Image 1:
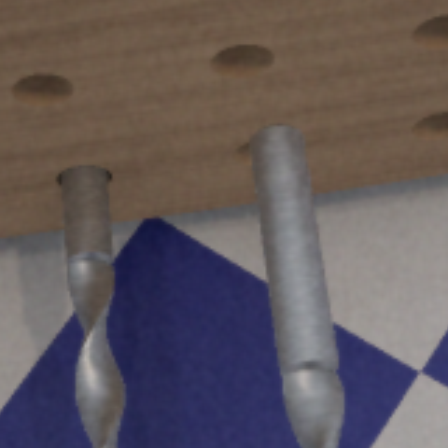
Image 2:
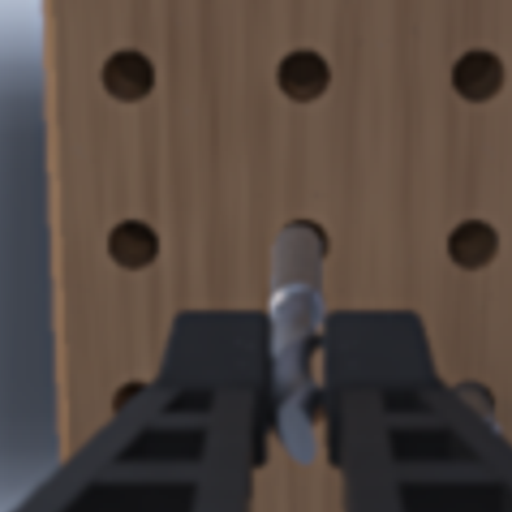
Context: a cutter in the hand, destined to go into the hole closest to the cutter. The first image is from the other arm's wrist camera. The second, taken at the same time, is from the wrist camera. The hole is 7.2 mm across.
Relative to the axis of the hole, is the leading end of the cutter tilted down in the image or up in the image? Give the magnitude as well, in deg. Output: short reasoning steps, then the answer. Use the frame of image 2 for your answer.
Leading end at (297, 246)
50 mm back along its center line: (297, 386)
If it were straight, that would be at (297, 386)
The difference has a component of 0.0 px up in the image
At about 10.07 px/mm, that's 0.0 / 10.07 = 0.0 mm
Its tail end leans asin(0.0 / 50) = 0° that way
Answer: 0°

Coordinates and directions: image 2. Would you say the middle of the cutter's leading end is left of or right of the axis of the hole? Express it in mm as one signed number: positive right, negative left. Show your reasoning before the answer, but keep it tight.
Leading end at (297, 246), hole at (303, 245)
Gap along the axis ≈ 10.3 mm
Pushed straight in, it lands at (297, 226)
Its miss has a component of 6.0 px left
Scale that way ≈ 7.37 px/mm
Offset = 6.0 / 7.37 = 0.8 mm
Answer: -0.8

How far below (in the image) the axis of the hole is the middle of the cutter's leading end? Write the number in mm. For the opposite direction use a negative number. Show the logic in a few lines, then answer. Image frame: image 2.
Leading end at (297, 246), hole at (303, 245)
Gap along the axis ≈ 10.3 mm
Pushed straight in, it lands at (297, 226)
Its miss has a component of 18.6 px up in the image
Scale that way ≈ 7.13 px/mm
Offset = 18.6 / 7.13 = 2.6 mm
Answer: -2.6
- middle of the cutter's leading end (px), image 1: (275, 134)
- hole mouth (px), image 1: (242, 61)
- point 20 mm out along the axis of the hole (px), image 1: (263, 221)
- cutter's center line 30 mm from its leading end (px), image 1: (314, 397)
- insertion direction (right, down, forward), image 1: [-0.16, -0.83, 0.53]
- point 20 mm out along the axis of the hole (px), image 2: (304, 287)
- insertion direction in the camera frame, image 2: [0.00, -0.23, 0.97]
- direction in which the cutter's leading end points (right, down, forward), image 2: [0.00, -0.23, 0.97]
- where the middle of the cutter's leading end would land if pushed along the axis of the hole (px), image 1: (264, 54)

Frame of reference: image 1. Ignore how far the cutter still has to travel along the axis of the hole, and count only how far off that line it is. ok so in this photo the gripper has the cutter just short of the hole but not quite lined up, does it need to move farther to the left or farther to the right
farther to the left

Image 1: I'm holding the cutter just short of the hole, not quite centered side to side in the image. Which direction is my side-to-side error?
Rightward.
